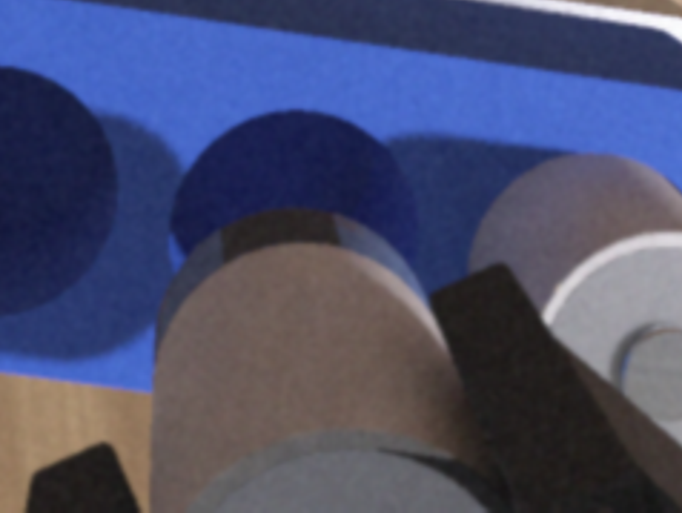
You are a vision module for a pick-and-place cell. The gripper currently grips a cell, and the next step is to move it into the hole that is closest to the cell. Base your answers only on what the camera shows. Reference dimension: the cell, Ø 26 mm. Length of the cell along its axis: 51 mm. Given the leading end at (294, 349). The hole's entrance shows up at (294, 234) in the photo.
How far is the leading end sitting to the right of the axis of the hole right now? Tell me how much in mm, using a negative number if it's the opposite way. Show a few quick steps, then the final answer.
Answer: Leading end at (294, 349), hole at (294, 234)
Gap along the axis ≈ 22.6 mm
Pushed straight in, it lands at (265, 256)
Its miss has a component of 34.3 px to the left
Scale that way ≈ 9.5 px/mm
Offset = 34.3 / 9.5 = 3.6 mm
Final answer: -3.6
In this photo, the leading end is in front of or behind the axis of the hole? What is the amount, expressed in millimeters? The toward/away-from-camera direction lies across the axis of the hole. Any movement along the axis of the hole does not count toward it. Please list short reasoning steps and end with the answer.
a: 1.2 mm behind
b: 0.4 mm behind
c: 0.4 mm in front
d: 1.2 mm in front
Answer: Leading end at (294, 349), hole at (294, 234)
Gap along the axis ≈ 22.6 mm
Pushed straight in, it lands at (265, 256)
Its miss has a component of 11.6 px away from the viewer
Scale that way ≈ 9.34 px/mm
Offset = 11.6 / 9.34 = 1.2 mm
Final answer: a
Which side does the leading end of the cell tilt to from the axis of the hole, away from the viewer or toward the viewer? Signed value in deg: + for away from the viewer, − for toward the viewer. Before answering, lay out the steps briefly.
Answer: If it were straight, the cell would be seen about 25° from end-on
It's seen about 20° from end-on
Its tail end leans 25 - 20 = 5° toward the viewer, so its leading end points away from the viewer
Final answer: 5
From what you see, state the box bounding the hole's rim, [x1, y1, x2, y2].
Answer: [168, 109, 418, 358]
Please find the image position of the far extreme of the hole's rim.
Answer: (333, 351)
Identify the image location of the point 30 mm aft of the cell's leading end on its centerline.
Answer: (322, 495)
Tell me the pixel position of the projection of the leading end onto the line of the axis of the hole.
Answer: (326, 323)
